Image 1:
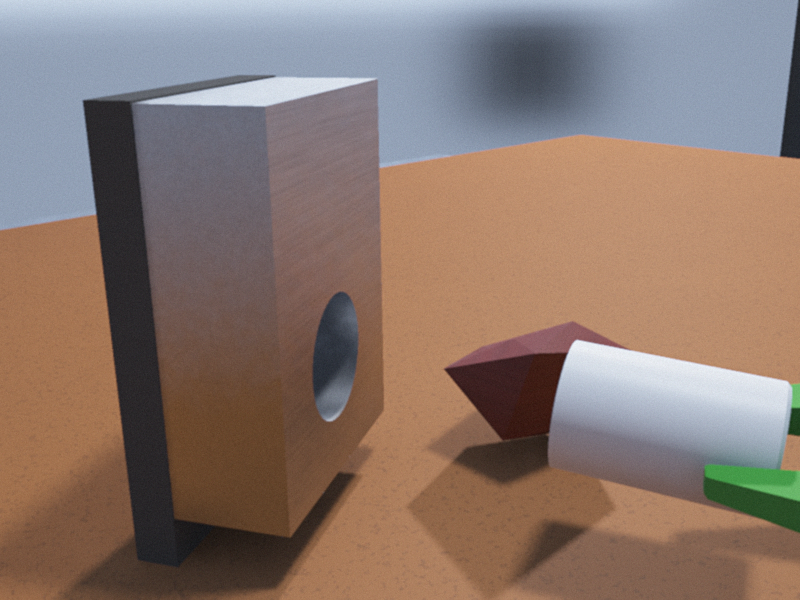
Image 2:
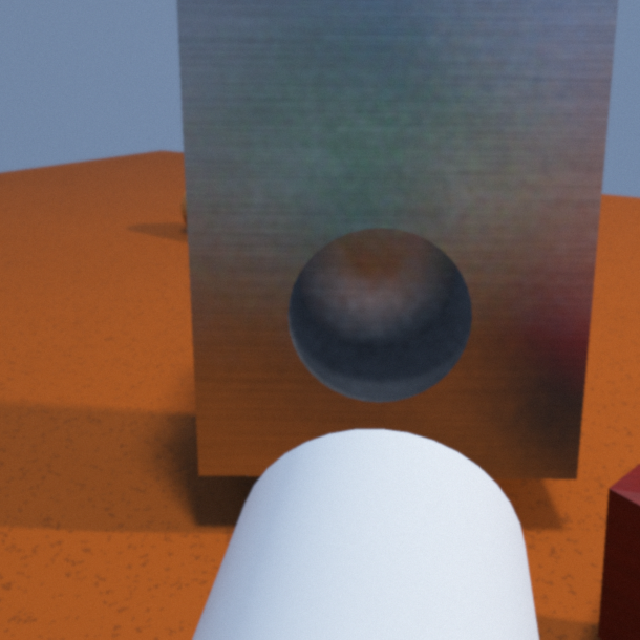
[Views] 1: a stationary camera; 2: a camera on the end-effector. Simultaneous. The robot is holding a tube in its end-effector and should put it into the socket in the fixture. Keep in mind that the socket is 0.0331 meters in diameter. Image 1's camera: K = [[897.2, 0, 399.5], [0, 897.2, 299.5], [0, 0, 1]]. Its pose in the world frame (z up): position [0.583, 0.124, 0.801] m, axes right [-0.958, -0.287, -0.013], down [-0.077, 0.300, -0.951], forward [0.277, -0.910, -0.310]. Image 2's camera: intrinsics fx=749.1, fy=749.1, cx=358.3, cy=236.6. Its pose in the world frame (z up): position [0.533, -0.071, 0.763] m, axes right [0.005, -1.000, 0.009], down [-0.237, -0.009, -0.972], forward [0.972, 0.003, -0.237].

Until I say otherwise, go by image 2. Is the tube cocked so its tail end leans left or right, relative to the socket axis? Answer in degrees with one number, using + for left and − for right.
6.0

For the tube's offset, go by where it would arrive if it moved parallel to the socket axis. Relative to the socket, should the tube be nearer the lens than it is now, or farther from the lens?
Nearer

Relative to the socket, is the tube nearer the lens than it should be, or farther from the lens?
Farther

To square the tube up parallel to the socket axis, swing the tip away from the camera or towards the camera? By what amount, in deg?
4.0° away

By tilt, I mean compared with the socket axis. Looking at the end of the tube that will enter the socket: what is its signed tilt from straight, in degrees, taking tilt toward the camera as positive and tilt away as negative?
4.0°
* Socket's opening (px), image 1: (336, 356)
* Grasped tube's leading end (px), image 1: (565, 403)
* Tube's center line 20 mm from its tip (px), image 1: (650, 422)
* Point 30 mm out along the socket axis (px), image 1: (451, 367)
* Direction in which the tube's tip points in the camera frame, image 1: [-0.92, -0.18, 0.34]
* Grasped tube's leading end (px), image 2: (379, 554)
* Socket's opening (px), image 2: (379, 317)
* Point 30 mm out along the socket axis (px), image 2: (384, 390)
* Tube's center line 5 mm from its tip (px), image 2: (375, 590)
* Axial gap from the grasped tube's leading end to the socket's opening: 57.9 mm
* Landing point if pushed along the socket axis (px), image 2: (372, 347)
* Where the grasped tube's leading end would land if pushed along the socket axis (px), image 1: (335, 378)

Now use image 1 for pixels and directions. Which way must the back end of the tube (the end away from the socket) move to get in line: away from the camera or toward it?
Away from the camera

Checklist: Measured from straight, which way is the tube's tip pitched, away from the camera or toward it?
The tip is pitched 3.5° away from the camera.

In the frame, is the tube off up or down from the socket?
down

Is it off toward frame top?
No
